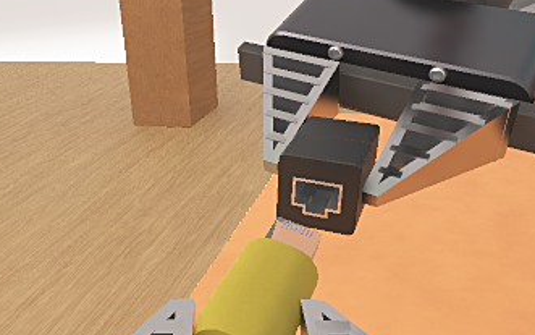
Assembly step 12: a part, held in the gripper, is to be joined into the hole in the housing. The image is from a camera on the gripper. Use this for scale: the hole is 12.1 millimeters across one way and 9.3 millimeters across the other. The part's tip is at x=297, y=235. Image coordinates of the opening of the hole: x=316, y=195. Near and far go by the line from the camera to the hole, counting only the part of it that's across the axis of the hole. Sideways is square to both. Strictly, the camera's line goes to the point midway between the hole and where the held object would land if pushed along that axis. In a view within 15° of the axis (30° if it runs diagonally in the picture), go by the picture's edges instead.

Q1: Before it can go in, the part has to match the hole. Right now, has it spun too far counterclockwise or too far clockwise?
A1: clockwise
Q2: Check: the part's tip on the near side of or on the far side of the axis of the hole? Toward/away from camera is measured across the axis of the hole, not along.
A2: far side
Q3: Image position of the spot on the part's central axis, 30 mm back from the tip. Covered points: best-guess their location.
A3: x=258, y=305
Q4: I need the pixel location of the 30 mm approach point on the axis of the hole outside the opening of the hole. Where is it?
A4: x=285, y=250
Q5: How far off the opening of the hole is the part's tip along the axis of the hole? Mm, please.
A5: 19.7 mm
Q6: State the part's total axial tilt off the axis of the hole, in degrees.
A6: 0°
